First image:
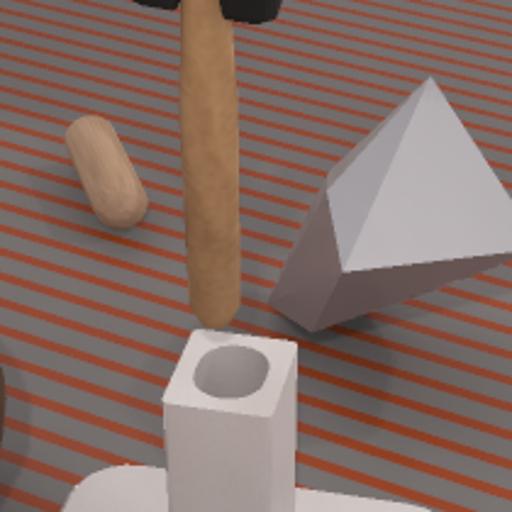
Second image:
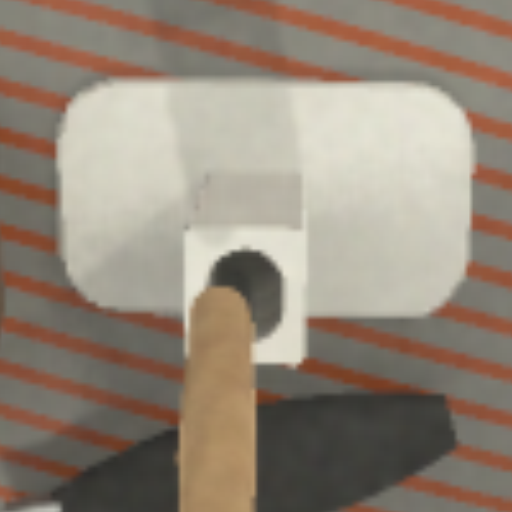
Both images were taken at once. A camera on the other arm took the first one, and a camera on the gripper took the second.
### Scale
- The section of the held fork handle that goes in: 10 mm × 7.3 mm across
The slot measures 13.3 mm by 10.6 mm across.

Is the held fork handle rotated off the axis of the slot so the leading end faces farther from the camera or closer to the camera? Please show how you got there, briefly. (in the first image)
If it were straight, the held fork handle would be seen about 56° from end-on
It's seen about 46° from end-on
Its back end leans 56 - 46 = 10° closer to the camera, so its leading end points farther from the camera
So: Farther

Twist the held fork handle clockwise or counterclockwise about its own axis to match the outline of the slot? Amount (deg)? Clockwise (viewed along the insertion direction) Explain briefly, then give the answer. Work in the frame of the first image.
Across its leading end, its midline runs from (199, 314) to (230, 314)
Matched to the slot, that would run from (200, 312) to (230, 317)
So it's rolled about 14° counterclockwise
So: 14° clockwise
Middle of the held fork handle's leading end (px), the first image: (215, 314)
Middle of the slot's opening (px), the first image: (231, 371)
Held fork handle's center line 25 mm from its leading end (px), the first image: (210, 176)
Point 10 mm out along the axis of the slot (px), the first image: (230, 314)
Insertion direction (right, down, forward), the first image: [-0.03, 0.76, 0.65]
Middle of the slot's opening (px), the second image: (245, 297)
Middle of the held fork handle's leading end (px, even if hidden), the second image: (222, 307)
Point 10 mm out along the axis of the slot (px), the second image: (241, 319)
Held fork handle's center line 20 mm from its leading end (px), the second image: (219, 387)
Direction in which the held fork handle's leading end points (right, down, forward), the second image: [0.02, -0.38, 0.93]
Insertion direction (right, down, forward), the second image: [0.06, -0.21, 0.98]
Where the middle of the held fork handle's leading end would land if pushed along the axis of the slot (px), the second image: (226, 288)
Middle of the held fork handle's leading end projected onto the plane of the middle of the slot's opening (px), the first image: (216, 364)

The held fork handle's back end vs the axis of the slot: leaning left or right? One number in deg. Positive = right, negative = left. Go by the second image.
4

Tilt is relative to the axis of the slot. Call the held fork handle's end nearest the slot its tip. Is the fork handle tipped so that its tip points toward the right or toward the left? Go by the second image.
Its tip points toward the left.
